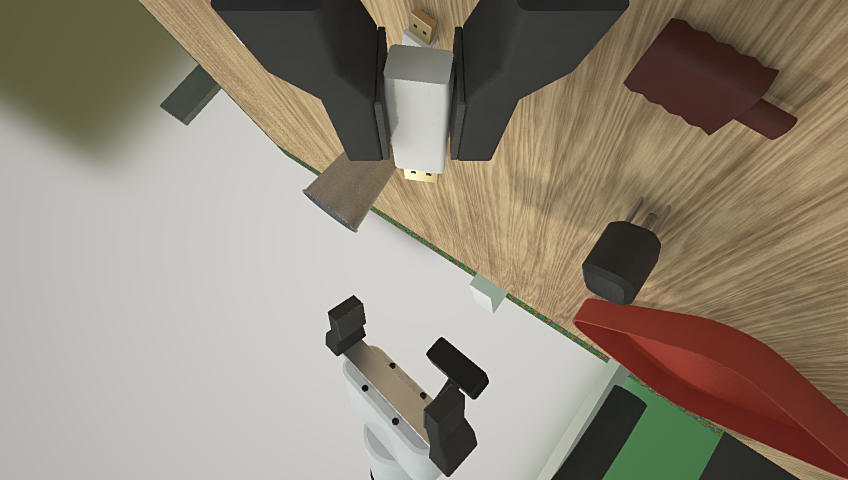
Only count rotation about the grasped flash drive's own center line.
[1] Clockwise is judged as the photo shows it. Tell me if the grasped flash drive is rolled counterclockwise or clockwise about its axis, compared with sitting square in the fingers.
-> Clockwise

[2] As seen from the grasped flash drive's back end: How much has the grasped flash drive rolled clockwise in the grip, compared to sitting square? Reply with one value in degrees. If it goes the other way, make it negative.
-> 9
